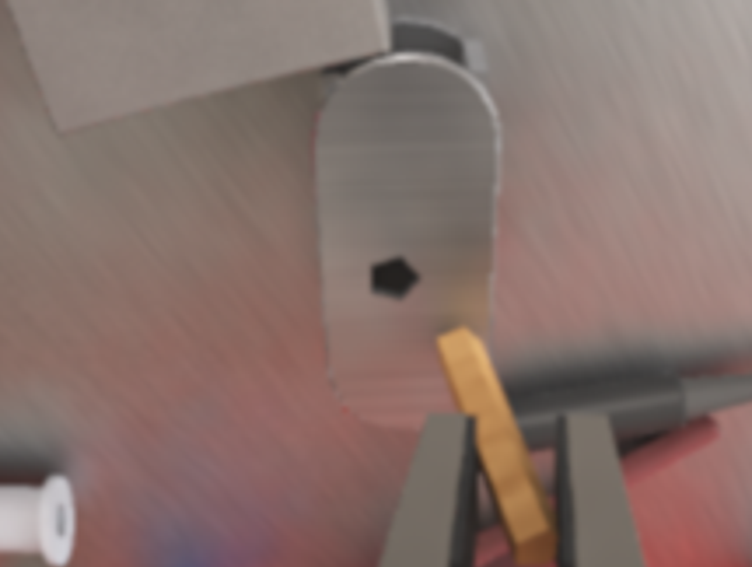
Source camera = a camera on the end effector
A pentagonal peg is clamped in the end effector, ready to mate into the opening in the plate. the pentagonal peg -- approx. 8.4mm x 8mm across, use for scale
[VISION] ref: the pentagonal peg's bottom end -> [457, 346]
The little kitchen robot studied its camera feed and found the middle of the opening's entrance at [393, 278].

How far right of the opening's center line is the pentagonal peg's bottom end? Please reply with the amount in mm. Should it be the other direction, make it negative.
10.3

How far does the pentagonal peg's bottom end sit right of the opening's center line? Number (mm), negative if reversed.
10.3

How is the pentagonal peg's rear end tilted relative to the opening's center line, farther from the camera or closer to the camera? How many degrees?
farther, 3°

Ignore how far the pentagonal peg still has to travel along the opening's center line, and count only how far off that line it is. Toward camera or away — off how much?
15.1 mm away from the camera.

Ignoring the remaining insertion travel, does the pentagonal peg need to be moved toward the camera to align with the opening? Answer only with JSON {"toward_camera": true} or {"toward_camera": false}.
{"toward_camera": true}

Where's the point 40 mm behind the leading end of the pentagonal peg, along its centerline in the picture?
[521, 506]

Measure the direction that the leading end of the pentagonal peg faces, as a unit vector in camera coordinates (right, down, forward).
[-0.30, -0.59, 0.75]

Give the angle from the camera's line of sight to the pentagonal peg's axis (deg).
41°

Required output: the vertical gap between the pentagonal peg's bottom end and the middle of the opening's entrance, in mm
0.9 mm

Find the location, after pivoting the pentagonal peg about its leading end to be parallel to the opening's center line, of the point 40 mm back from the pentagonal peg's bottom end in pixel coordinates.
[477, 504]

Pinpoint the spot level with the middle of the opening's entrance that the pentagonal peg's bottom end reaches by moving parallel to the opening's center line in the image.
[456, 343]
